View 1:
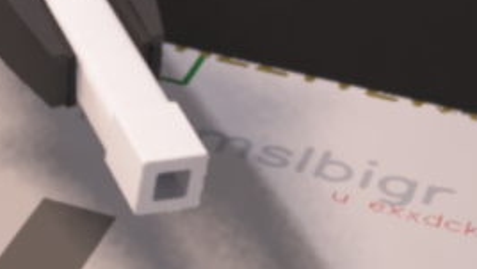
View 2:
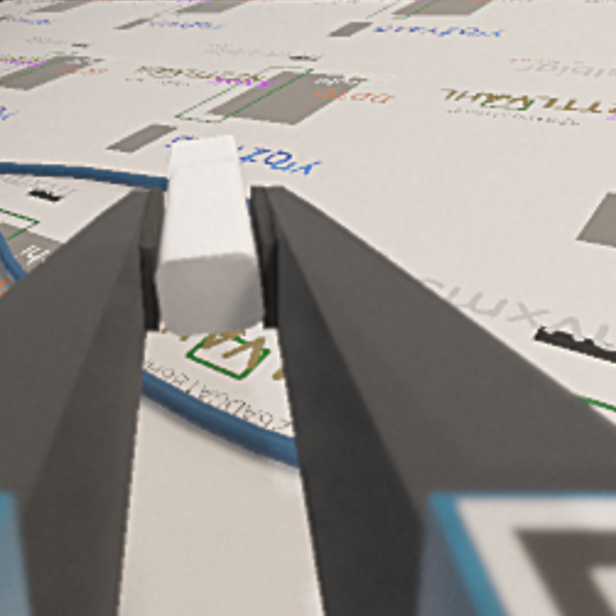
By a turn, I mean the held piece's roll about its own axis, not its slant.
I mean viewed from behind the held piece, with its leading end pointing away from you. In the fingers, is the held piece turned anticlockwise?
Yes
